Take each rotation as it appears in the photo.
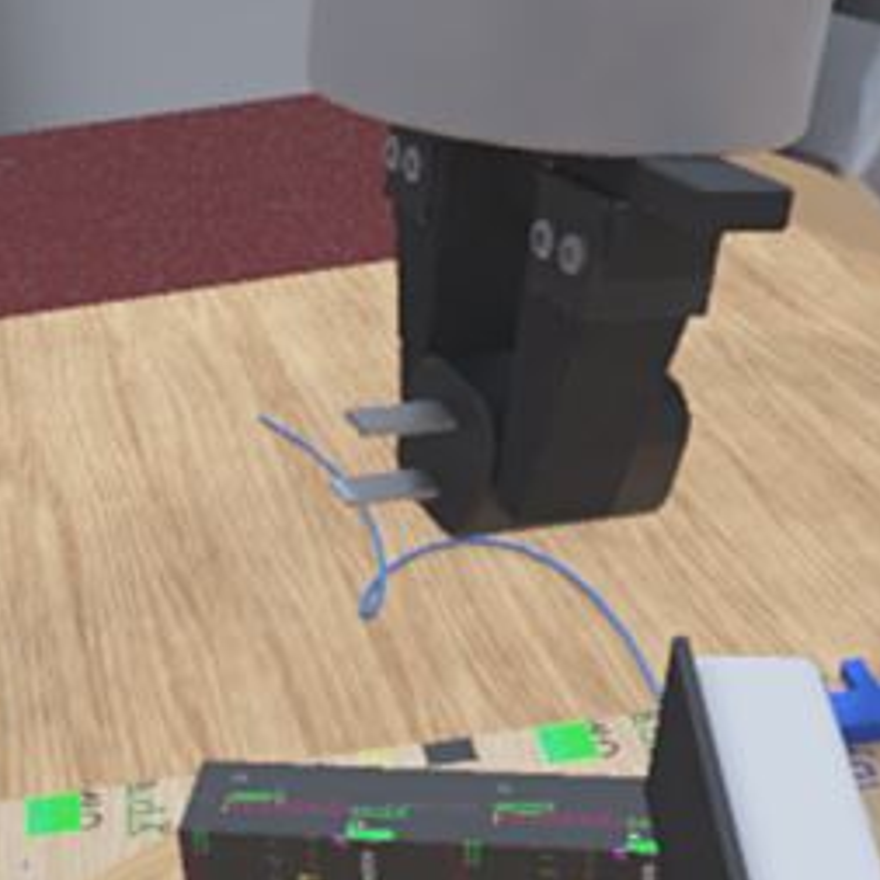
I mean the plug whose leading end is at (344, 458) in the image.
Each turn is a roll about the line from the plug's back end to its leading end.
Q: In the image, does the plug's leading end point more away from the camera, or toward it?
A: toward
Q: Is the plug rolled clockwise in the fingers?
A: yes
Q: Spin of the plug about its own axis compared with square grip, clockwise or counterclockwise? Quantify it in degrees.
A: clockwise, 10°
